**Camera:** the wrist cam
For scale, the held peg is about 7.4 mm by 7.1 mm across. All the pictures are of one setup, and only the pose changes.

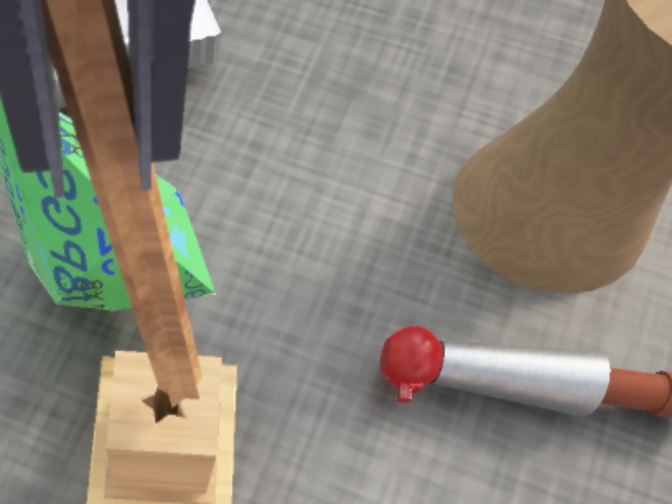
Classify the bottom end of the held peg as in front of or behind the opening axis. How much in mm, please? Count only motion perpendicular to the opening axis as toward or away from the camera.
0 mm
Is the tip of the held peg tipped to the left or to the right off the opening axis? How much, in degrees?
Right, 12 degrees
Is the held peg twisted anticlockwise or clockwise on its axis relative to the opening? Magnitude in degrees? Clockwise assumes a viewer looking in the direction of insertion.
Clockwise, 1 degree
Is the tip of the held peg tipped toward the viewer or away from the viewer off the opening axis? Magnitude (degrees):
Toward, 13 degrees
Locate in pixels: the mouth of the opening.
(164, 401)

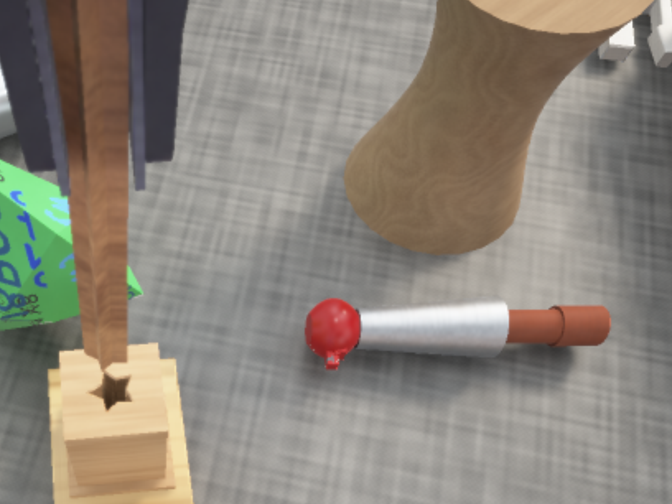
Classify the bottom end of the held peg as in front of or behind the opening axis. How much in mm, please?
Behind, 2 mm
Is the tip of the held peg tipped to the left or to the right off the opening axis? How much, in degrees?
Left, 2 degrees
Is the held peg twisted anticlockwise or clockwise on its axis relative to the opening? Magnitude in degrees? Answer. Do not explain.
0 degrees
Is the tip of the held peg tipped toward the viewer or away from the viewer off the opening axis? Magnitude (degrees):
Away, 1 degree
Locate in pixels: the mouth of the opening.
(112, 390)

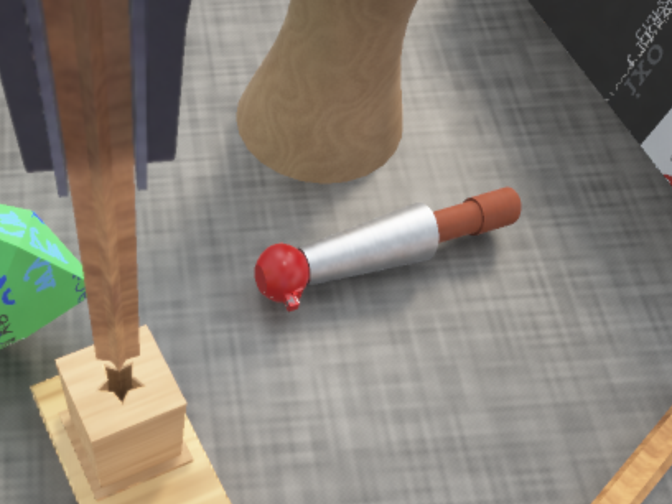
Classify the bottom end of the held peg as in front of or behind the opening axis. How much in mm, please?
0 mm
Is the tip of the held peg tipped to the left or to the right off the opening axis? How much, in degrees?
0 degrees
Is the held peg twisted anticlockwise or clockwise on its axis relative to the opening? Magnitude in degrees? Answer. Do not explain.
0 degrees
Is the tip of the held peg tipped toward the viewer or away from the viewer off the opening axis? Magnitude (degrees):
Away, 1 degree
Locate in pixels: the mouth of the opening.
(119, 381)

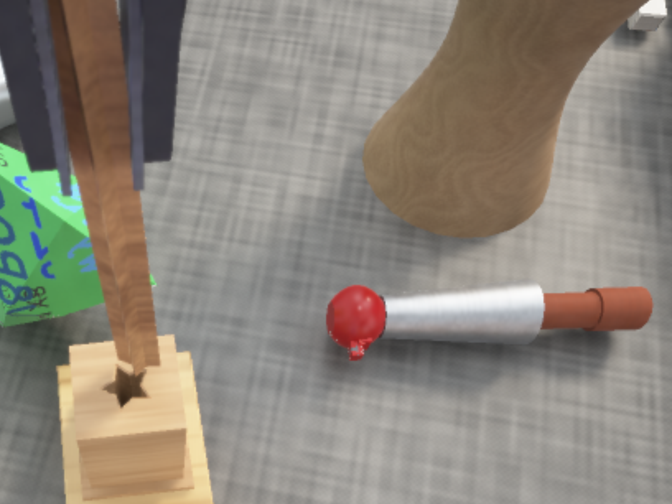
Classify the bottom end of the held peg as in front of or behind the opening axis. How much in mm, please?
Behind, 3 mm
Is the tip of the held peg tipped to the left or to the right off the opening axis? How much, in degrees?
Right, 3 degrees
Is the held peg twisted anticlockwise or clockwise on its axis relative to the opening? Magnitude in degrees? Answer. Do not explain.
Clockwise, 1 degree
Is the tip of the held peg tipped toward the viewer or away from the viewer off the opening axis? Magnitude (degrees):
Toward, 1 degree
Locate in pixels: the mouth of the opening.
(126, 385)

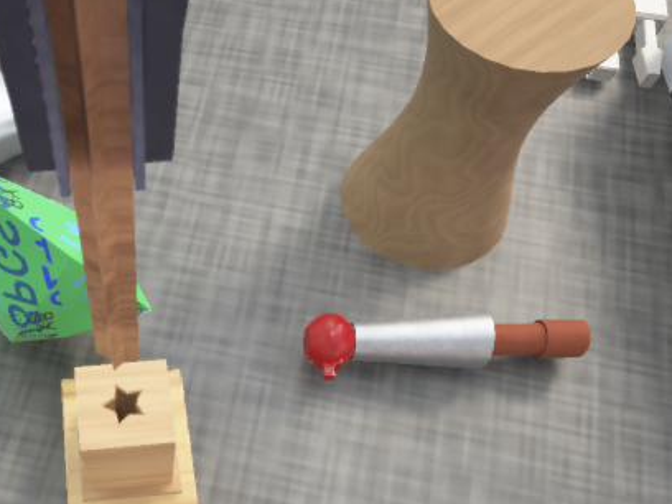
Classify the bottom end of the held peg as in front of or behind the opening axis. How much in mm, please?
0 mm
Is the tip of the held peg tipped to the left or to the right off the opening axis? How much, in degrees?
0 degrees
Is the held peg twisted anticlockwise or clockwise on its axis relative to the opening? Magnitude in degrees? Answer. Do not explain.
0 degrees
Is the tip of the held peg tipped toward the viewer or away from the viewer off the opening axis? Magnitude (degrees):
0 degrees
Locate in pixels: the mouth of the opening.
(124, 403)

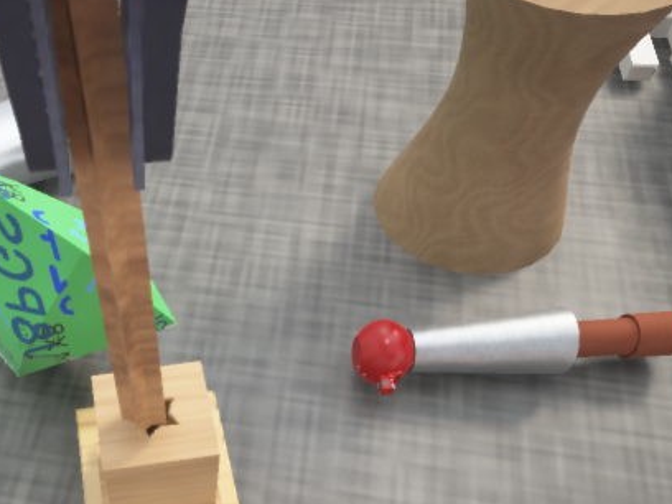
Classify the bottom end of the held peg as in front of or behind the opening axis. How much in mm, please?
In front, 1 mm
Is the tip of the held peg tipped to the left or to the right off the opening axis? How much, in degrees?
Right, 2 degrees
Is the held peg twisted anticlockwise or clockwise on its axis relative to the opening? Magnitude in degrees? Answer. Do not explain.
Clockwise, 2 degrees
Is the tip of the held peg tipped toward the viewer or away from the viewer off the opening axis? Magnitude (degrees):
Toward, 10 degrees
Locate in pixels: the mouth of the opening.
(153, 413)

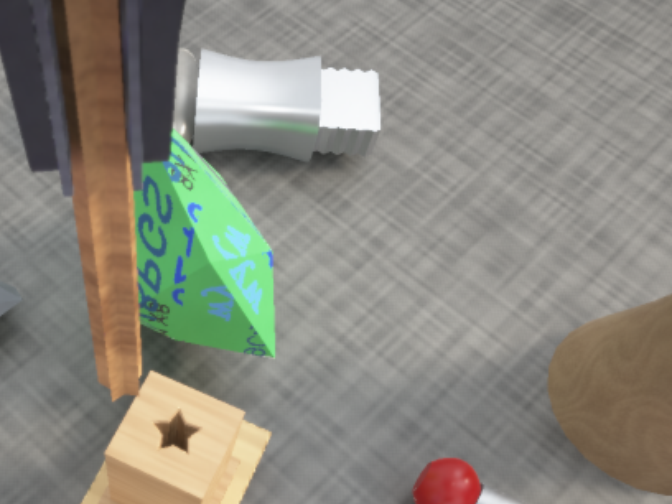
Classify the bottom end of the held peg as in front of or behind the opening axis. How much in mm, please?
Behind, 5 mm
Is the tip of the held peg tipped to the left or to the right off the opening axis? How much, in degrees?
Right, 2 degrees
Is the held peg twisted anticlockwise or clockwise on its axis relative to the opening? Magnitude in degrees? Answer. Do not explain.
Anticlockwise, 22 degrees
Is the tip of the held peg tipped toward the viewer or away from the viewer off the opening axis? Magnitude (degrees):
Toward, 7 degrees
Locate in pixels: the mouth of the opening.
(175, 432)

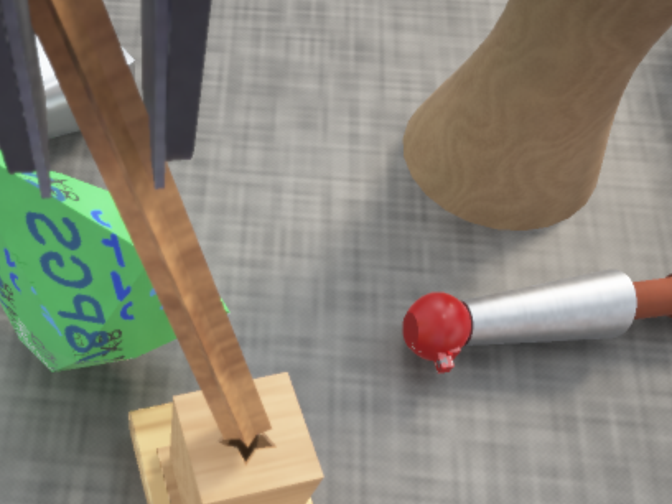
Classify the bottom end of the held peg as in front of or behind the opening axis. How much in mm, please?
0 mm
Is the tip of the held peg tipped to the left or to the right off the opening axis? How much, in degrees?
Right, 29 degrees
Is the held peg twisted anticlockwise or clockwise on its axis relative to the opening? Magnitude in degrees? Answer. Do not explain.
Anticlockwise, 3 degrees
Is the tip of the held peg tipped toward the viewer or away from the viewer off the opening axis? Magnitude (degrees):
Toward, 16 degrees
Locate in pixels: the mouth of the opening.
(246, 435)
